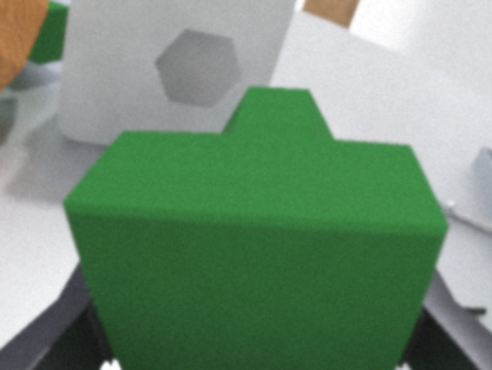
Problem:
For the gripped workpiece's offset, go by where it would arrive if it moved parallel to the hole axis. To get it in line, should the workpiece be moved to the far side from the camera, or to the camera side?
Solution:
To the camera side, 15.7 mm.
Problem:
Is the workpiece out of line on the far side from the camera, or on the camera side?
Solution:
On the far side from the camera, 15.7 mm.
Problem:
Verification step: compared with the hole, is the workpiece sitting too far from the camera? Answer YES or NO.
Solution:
YES
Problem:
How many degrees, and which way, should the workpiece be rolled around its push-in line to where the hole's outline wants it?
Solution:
16° clockwise.
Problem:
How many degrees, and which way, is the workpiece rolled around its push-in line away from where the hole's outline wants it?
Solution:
16° counterclockwise.
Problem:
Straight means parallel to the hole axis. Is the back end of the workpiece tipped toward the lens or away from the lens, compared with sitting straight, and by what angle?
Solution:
Toward the lens, 8°
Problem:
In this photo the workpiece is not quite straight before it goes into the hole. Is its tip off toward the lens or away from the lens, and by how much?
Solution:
Away from the lens, 8°
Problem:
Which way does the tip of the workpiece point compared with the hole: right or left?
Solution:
Right
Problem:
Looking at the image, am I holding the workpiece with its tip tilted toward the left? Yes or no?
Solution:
No
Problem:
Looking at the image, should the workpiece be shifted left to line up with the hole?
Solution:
Yes
